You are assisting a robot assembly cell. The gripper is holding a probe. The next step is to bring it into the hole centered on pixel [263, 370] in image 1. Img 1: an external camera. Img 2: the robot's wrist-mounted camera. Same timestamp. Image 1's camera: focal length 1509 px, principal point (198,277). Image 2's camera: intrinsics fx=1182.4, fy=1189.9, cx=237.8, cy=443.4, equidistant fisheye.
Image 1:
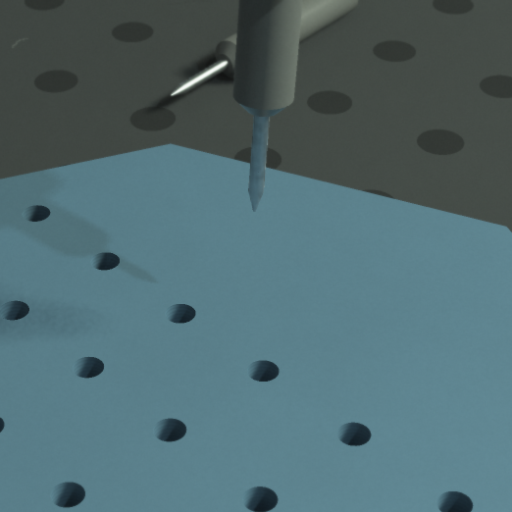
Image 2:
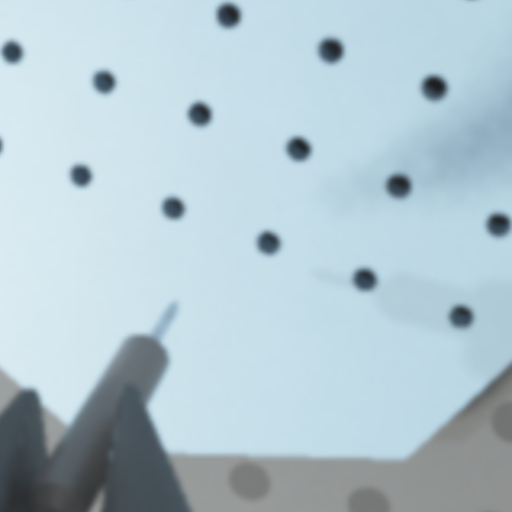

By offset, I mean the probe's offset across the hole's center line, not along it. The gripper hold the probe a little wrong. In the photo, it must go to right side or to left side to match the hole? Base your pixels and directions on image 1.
Right side
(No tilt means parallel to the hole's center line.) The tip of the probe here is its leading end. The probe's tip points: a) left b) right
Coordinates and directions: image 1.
a
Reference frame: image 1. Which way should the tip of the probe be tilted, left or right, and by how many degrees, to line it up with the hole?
Right, 3 degrees
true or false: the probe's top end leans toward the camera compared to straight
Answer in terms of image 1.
false
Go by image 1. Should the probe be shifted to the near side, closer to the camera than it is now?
Yes
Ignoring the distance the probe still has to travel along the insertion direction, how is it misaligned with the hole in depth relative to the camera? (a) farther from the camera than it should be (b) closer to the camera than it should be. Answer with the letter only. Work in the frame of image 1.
a
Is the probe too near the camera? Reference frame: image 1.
No
